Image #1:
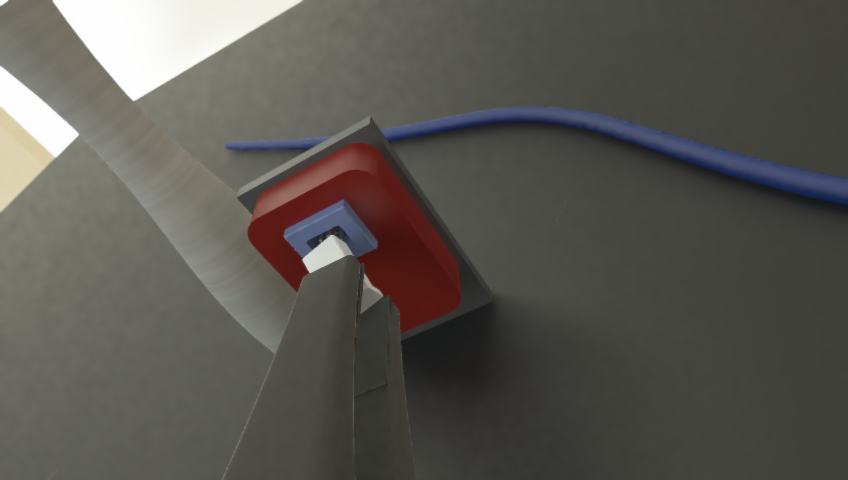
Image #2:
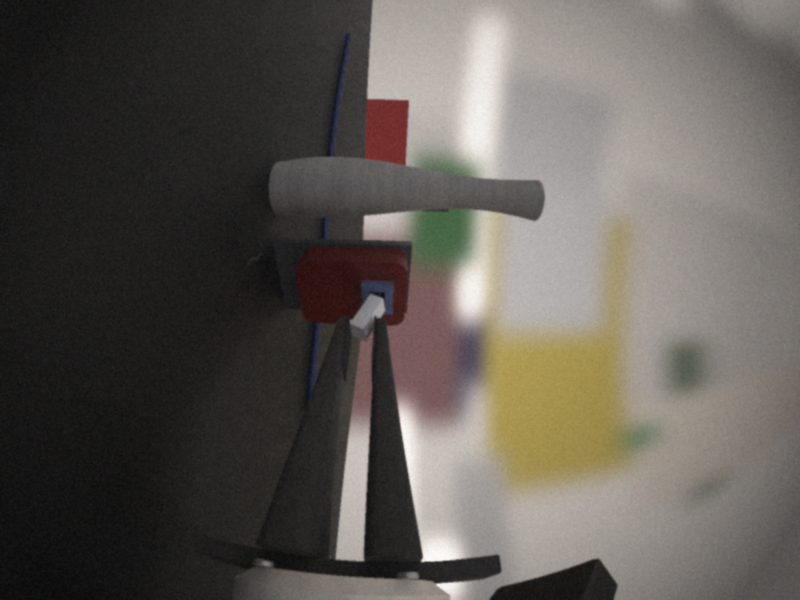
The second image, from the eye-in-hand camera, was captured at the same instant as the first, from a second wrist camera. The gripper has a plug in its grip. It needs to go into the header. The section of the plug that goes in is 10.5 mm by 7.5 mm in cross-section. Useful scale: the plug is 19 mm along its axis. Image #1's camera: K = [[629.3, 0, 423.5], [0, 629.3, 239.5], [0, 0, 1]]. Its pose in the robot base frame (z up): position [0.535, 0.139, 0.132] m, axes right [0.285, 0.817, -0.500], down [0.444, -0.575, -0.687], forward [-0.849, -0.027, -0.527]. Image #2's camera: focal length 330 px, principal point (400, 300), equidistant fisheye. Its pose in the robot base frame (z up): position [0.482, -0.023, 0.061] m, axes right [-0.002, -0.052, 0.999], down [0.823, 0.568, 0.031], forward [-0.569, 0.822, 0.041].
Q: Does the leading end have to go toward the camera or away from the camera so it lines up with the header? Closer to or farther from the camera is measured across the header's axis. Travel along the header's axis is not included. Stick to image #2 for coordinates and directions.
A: Away

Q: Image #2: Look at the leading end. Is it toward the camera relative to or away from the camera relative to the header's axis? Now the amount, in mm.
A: Toward, 1 mm

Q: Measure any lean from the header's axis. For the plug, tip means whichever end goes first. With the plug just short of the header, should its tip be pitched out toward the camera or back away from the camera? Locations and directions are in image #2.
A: Back away from the camera

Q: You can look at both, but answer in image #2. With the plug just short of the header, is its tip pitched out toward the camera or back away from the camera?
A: Out toward the camera

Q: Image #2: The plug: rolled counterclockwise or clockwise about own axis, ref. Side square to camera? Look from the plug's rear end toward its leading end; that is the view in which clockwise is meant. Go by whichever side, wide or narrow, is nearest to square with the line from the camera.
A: Counterclockwise

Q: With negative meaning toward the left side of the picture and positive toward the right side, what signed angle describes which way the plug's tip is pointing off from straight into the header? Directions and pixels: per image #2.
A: +26.3°

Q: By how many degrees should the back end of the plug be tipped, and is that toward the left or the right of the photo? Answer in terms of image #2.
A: 26.3°, toward the right.

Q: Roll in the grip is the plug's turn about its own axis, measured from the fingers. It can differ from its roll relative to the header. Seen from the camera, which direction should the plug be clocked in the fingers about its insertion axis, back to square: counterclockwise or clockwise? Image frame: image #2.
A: clockwise

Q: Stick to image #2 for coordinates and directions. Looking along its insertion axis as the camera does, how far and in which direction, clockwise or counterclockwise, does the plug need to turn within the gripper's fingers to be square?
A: It needs to turn 6.6° clockwise in the fingers.

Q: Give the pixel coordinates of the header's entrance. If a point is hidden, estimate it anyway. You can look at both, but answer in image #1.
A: (330, 243)

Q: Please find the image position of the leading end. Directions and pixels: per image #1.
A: (324, 251)

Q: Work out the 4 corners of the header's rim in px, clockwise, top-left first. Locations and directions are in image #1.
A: (304, 241), (339, 224), (355, 245), (322, 261)

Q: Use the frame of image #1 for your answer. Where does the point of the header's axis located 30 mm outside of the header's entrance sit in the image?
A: (317, 323)

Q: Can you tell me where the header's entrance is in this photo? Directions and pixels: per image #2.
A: (377, 300)

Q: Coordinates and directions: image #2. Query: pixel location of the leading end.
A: (377, 302)

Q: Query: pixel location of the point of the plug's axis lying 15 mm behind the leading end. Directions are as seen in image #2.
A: (362, 325)

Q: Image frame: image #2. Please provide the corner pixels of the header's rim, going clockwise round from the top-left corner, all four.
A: (369, 291), (385, 292), (384, 309), (369, 308)

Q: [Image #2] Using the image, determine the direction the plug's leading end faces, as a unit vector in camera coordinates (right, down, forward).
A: [0.46, -0.73, 0.51]

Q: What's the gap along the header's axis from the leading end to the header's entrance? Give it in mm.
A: 3 mm

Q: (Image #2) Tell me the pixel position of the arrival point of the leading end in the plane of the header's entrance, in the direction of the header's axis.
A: (378, 298)

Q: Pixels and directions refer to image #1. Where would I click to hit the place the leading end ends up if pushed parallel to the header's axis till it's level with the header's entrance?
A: (325, 244)

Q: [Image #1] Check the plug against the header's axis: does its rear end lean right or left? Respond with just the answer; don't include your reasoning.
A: Right

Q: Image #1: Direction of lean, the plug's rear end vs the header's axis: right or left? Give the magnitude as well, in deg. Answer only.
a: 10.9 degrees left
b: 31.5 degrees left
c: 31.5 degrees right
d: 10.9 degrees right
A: c
